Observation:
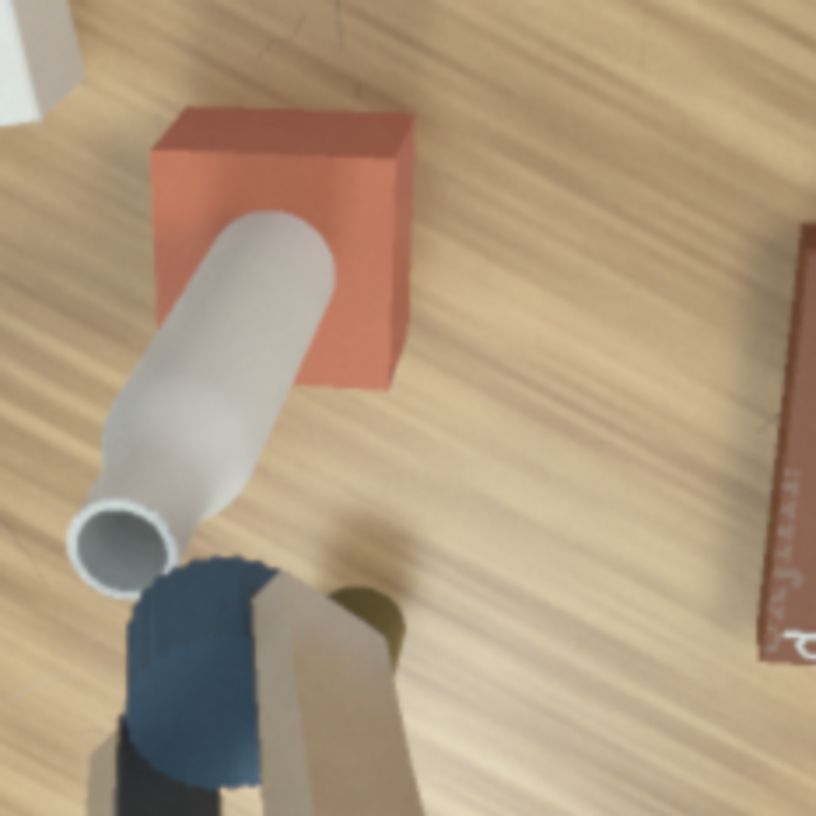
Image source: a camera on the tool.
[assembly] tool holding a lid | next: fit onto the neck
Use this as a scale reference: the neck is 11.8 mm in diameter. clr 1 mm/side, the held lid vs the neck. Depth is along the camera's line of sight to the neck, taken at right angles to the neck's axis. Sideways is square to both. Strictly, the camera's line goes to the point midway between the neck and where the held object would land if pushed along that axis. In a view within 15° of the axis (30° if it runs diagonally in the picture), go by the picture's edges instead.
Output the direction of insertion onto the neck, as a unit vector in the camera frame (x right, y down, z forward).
[0.24, -0.49, 0.84]
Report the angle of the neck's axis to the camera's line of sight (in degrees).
33
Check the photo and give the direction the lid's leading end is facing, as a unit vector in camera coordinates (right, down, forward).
[0.00, -0.60, 0.80]
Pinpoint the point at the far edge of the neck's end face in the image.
(102, 594)
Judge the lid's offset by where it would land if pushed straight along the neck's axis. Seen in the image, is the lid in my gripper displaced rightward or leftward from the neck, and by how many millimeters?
Rightward, 12.5 mm
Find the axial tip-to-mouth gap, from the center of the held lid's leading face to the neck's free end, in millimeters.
10.7
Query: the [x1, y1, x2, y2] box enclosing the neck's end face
[66, 499, 177, 600]
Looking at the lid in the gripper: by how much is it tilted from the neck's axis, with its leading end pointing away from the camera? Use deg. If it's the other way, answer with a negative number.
-1
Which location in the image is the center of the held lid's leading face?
(222, 632)
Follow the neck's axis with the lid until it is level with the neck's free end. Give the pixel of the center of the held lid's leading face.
(244, 578)
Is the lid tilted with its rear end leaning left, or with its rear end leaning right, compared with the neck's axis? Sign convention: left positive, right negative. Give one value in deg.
-15
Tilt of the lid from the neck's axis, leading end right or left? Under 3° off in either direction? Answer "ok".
left
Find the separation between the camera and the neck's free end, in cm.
19.1 cm
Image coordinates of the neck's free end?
(121, 550)
